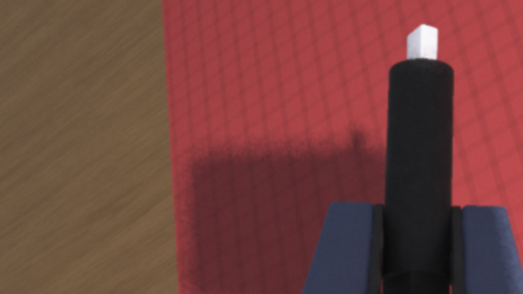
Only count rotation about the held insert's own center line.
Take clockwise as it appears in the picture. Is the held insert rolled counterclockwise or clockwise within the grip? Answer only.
Clockwise
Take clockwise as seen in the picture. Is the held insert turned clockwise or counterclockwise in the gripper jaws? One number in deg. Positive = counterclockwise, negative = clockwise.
-29
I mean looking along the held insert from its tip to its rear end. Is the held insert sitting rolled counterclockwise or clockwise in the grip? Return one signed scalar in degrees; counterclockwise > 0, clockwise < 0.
29
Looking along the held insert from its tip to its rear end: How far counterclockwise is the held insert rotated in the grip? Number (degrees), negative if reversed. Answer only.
29
